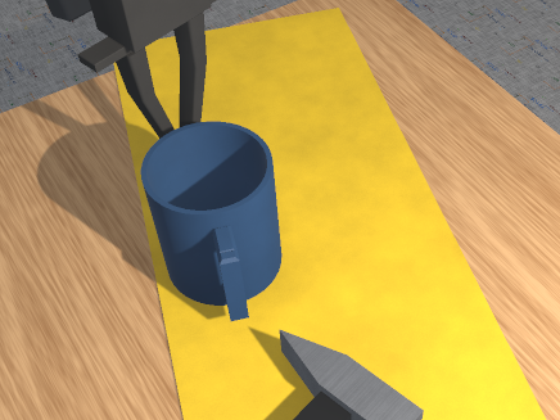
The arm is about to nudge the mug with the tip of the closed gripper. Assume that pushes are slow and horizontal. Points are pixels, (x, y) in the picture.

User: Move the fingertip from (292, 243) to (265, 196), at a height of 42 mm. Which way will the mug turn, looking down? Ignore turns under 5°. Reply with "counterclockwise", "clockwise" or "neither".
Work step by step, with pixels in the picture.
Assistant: In the picture, it goes mostly up.
The center of mass is at (219, 228).
The push's line passes right of the center of mass.
Pushing up, right of the center of mass, turns it counterclockwise.
Answer: counterclockwise
